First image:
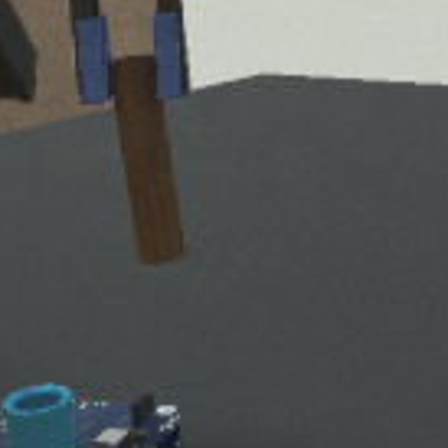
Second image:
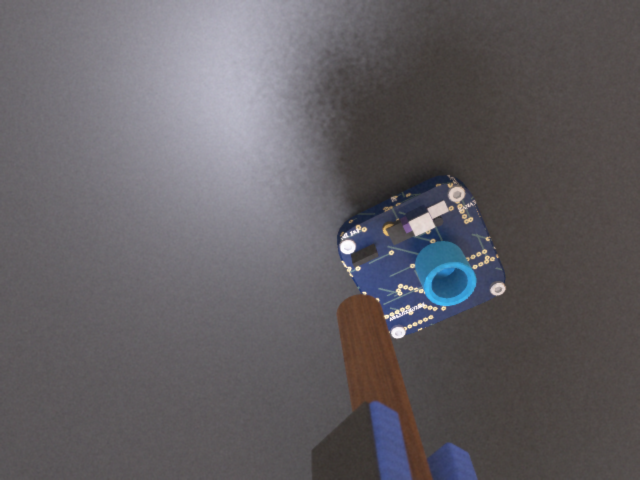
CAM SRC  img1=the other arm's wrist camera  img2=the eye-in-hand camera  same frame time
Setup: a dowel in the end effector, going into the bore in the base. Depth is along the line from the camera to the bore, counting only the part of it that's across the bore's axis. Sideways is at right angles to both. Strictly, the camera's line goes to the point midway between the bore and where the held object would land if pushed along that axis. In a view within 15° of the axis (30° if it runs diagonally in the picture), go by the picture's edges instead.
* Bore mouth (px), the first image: [36, 398]
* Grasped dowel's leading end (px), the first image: [162, 256]
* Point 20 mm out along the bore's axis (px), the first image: [27, 332]
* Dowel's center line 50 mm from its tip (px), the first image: [135, 86]
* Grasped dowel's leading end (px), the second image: [359, 312]
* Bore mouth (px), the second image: [450, 285]
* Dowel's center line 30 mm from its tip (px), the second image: [377, 390]
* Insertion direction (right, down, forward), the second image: [-0.04, -0.48, 0.88]
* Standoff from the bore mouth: 34.7 mm
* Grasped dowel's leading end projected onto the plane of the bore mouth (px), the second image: [348, 253]
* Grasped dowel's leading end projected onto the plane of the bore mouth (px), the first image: [175, 368]
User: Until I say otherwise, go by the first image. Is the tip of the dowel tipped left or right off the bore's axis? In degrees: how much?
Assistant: Right, 2 degrees
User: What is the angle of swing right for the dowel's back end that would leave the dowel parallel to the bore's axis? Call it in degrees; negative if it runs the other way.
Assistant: +2
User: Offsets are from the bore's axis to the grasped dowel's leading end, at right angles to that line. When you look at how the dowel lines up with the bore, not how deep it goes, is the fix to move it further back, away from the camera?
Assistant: No
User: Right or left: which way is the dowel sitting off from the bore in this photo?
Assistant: right
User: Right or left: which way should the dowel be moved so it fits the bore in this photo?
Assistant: left
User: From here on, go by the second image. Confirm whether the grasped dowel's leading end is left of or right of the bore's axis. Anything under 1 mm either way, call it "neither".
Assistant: Left
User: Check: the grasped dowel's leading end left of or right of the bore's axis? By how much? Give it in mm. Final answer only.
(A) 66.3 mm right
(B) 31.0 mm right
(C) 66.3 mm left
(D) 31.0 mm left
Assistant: D
